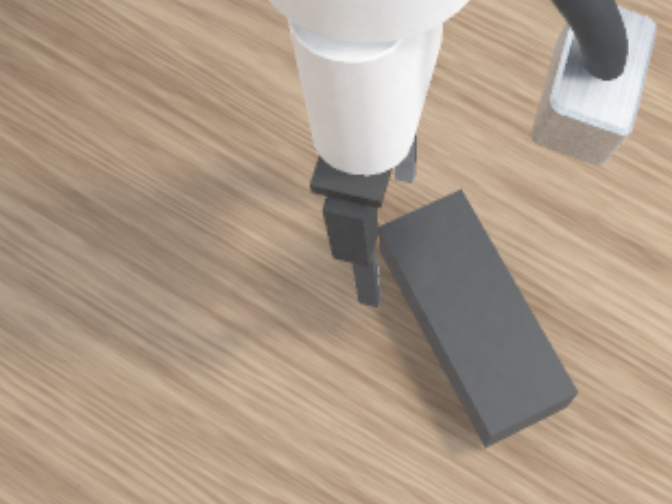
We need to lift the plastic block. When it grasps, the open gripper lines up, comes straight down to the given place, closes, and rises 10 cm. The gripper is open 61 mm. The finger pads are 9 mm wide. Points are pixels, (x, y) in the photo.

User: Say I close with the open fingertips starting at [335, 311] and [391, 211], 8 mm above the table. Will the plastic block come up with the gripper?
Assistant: No.
